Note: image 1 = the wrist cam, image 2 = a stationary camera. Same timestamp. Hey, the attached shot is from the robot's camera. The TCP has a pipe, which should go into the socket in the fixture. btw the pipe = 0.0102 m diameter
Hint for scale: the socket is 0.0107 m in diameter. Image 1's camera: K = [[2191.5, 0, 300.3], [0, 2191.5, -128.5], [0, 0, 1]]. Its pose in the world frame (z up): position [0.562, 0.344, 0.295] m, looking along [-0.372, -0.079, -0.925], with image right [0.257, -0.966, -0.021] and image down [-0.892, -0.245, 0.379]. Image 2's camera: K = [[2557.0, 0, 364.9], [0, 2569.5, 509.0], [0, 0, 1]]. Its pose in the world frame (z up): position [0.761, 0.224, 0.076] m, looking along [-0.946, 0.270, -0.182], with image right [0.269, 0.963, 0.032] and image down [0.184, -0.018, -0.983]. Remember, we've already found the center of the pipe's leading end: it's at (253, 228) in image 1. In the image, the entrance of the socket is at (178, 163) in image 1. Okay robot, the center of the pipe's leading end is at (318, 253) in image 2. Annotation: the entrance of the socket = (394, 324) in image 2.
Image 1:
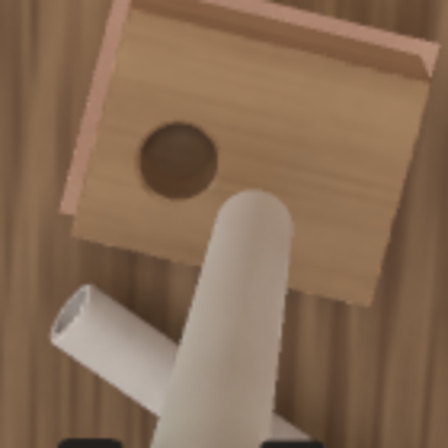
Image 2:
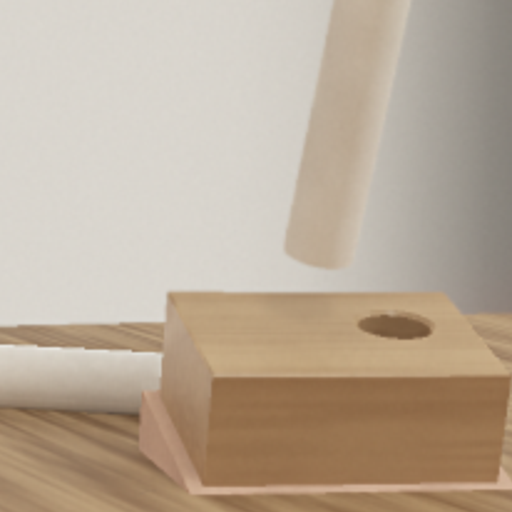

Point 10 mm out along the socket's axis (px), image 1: (177, 184)
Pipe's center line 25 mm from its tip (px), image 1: (245, 271)
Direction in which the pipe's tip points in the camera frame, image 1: [0.02, -0.04, 1.00]
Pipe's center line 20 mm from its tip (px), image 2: (346, 120)
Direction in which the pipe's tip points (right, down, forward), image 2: [-0.20, 0.87, 0.46]
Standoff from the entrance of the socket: 9.2 mm
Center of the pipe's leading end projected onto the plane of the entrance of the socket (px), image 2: (312, 315)
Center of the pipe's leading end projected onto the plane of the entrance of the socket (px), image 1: (252, 207)
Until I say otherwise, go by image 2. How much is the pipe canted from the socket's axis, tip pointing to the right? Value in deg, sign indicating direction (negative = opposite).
-6.3
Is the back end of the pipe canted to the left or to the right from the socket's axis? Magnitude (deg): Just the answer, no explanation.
6.3 deg right
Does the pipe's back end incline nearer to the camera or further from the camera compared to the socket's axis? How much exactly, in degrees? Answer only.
3.6 deg nearer
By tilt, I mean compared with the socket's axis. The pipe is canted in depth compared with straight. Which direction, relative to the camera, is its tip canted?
Away from the camera
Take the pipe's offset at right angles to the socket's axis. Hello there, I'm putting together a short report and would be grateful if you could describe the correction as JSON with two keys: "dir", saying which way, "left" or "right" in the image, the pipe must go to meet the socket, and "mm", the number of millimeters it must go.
{"dir": "right", "mm": 11.8}
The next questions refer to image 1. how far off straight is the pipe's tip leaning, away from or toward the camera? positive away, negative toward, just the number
+6.3°
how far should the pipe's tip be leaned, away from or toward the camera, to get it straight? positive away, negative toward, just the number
-6.3°
